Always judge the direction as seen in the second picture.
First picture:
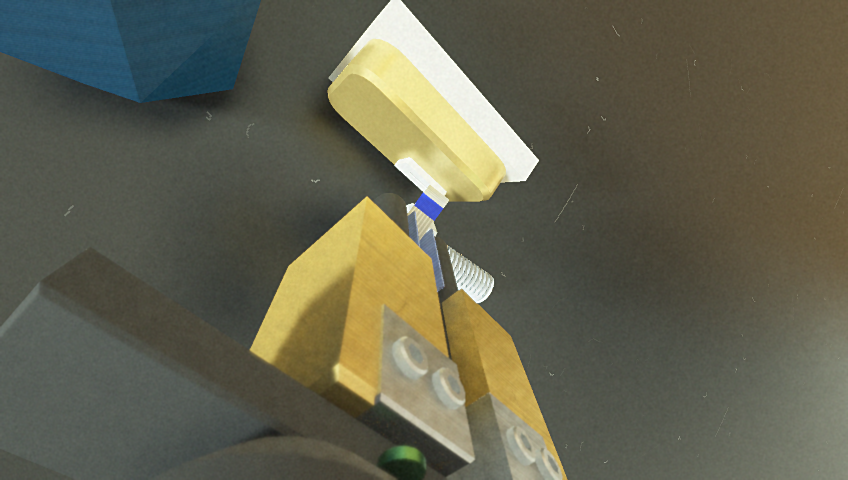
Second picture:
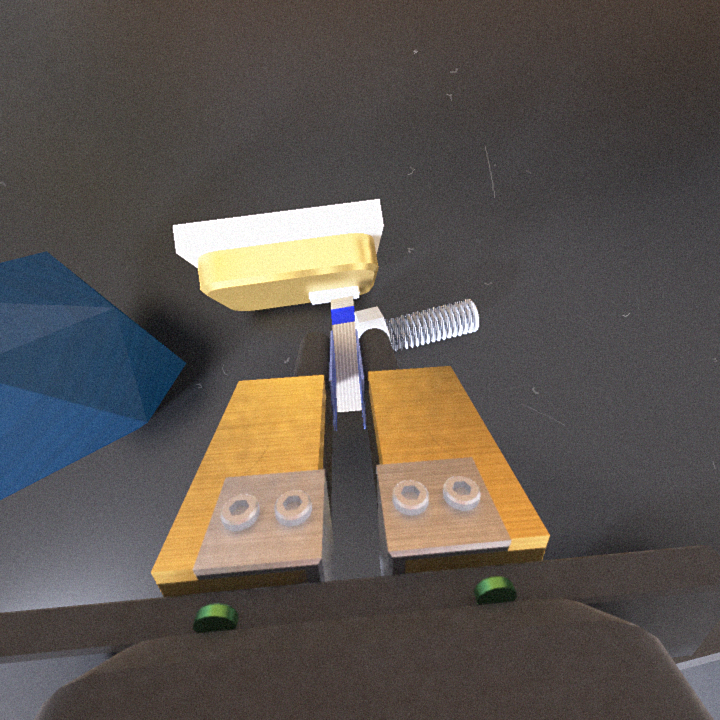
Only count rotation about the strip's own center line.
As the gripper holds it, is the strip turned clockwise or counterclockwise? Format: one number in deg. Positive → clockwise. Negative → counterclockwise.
-18

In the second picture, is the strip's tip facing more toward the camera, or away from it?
Away

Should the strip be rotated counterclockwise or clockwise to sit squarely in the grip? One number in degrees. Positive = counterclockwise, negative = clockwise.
-18
